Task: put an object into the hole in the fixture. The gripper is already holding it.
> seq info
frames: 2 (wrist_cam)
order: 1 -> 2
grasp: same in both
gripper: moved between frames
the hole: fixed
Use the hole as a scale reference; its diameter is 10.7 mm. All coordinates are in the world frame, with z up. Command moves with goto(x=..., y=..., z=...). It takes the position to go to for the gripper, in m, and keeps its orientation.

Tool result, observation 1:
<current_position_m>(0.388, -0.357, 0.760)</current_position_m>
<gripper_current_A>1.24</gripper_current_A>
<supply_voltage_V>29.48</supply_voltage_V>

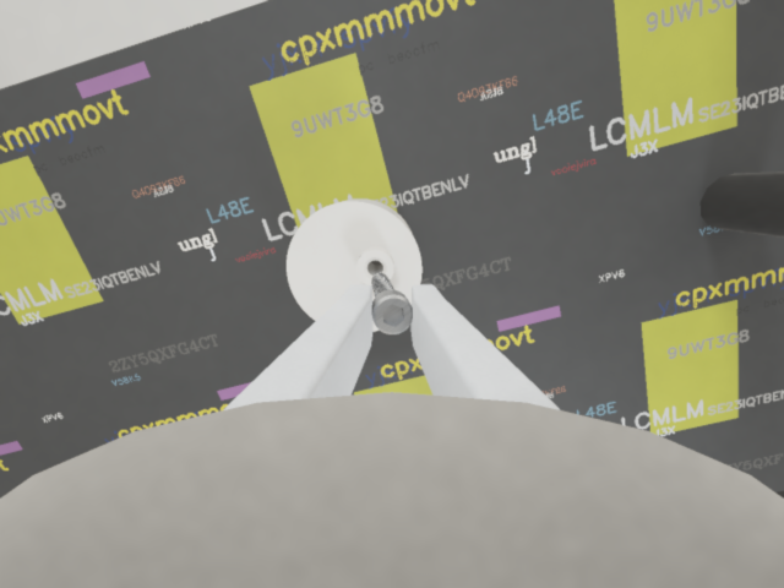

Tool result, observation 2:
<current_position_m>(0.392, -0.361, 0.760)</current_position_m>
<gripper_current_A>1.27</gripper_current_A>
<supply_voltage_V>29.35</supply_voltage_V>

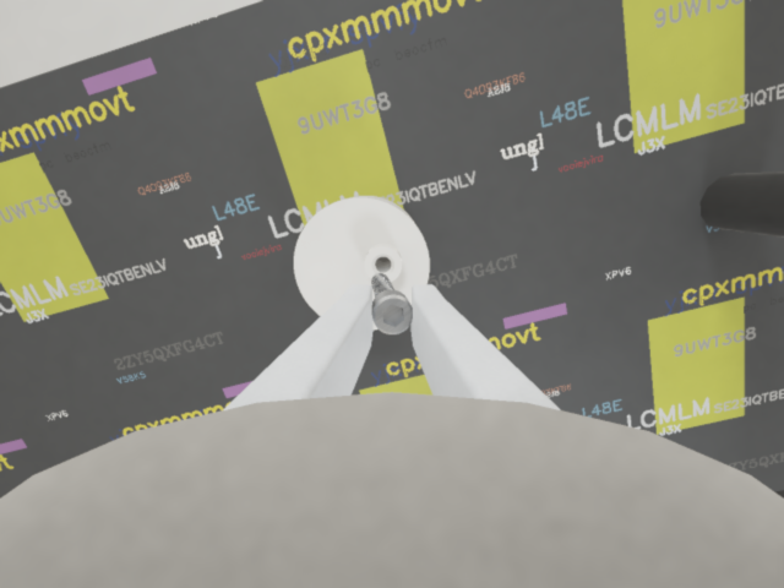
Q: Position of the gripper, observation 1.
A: (0.388, -0.357, 0.760)
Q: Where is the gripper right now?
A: (0.392, -0.361, 0.760)
